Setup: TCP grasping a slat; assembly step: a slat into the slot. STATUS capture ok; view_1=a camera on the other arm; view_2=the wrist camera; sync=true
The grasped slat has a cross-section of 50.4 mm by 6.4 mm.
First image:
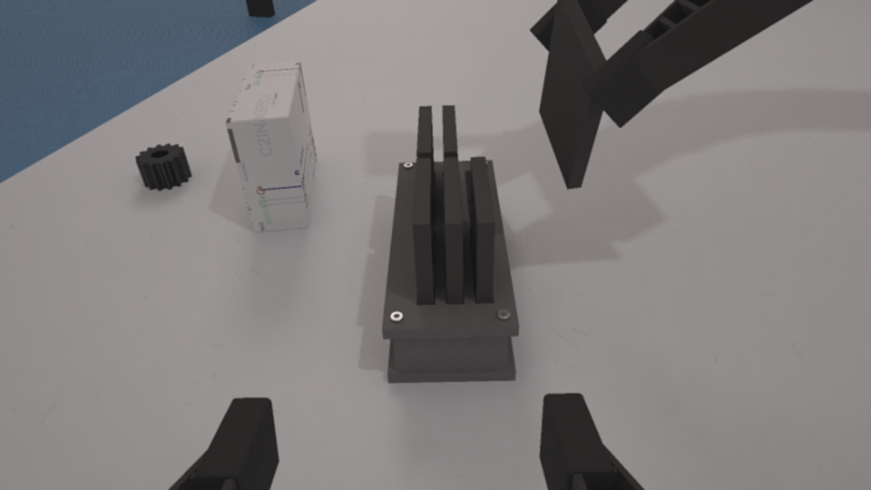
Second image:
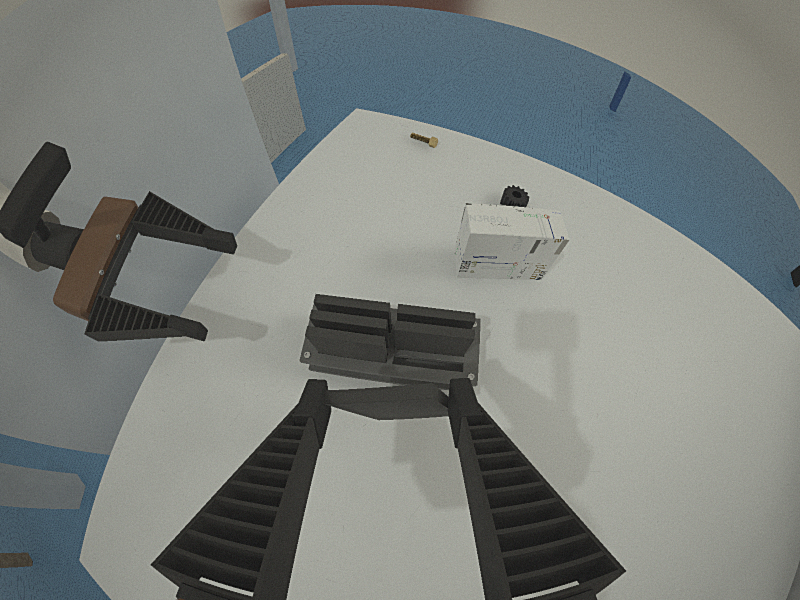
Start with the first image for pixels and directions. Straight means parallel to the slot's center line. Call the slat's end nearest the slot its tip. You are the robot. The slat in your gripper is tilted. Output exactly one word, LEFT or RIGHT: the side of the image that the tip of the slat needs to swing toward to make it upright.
RIGHT
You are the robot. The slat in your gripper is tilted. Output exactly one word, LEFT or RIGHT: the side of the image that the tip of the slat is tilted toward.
LEFT
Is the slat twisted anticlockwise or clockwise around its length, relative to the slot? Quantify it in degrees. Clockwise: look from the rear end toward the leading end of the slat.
Anticlockwise, 8°
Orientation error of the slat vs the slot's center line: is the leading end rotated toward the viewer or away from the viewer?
Away
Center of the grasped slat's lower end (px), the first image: (558, 147)
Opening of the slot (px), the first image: (473, 195)
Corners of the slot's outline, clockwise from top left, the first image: (464, 170), (477, 170), (484, 223), (469, 224)
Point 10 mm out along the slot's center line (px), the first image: (473, 178)
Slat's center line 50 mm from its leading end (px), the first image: (577, 61)
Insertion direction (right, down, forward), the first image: [0.04, 0.81, 0.59]
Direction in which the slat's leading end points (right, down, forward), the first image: [0.03, 0.56, 0.83]
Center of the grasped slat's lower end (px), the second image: (417, 413)
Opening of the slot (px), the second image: (428, 363)
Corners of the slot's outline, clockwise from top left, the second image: (393, 354), (463, 362), (462, 372), (392, 363)
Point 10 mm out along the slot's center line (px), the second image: (429, 359)
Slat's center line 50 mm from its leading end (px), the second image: (386, 400)
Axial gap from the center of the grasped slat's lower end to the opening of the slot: 27.7 mm
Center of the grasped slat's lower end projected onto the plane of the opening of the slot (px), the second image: (415, 417)
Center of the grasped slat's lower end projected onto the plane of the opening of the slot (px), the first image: (553, 197)
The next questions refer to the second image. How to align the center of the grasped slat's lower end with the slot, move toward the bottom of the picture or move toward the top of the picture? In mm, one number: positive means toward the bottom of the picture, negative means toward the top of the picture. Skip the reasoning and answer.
-38.7
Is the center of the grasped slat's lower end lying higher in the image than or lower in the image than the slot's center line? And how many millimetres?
Lower, 38.7 mm
